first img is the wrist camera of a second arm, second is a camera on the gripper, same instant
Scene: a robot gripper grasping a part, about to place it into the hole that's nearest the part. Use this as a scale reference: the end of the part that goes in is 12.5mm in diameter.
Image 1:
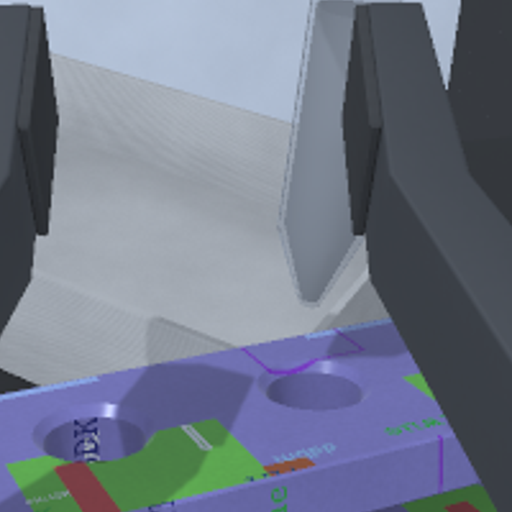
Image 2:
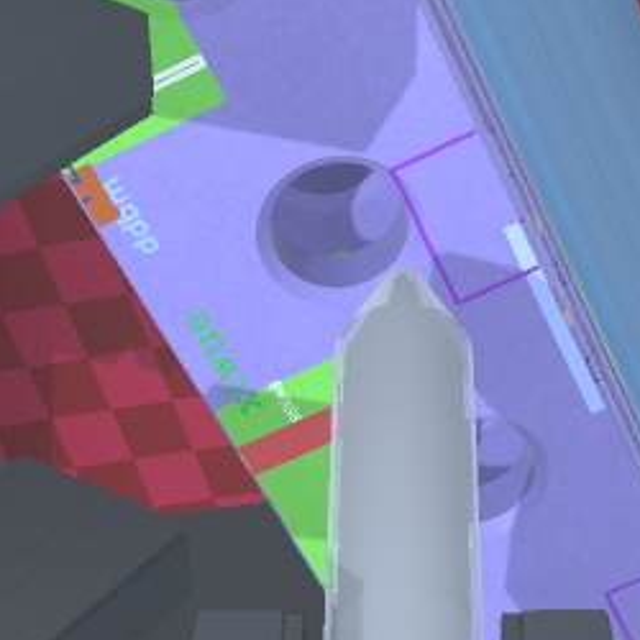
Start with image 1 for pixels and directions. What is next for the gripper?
Swing the part's rear end 8 degrees left and 5 degrees farther from the camera, pivoting on its tip. Move the part 1 mm right and 5 mm closer to the camera. Then guide it straight in.
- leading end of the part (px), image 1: [309, 302]
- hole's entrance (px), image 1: [314, 384]
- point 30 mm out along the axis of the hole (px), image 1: [314, 181]
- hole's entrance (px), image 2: [340, 233]
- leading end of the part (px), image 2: [403, 280]
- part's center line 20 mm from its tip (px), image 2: [403, 423]
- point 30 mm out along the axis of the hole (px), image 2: [368, 403]
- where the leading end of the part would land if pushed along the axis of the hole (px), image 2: [392, 227]
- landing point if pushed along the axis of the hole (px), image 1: [309, 368]

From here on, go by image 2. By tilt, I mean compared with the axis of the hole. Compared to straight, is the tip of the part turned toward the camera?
Yes

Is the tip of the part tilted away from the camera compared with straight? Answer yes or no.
no
